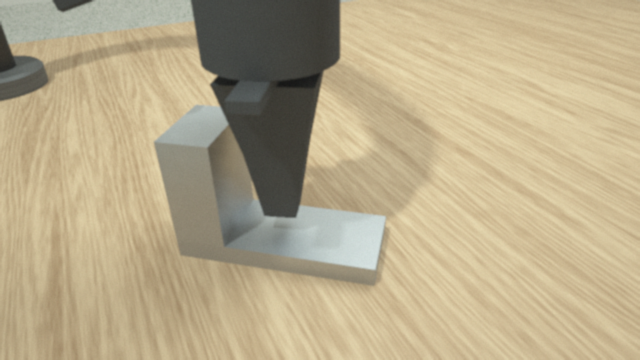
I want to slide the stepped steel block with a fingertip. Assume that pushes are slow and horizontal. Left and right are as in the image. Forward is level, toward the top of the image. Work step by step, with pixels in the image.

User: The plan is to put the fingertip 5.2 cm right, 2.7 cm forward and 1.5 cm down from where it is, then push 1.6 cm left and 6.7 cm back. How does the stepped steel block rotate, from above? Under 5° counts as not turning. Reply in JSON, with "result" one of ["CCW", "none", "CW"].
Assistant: Center of mass: (242, 200)
Path: (371, 203) to (351, 282)
Looking along the push, its line passes 6.7 cm left of the center of mass.
Pushing on the left turns it clockwise.
Answer: {"result": "CW"}
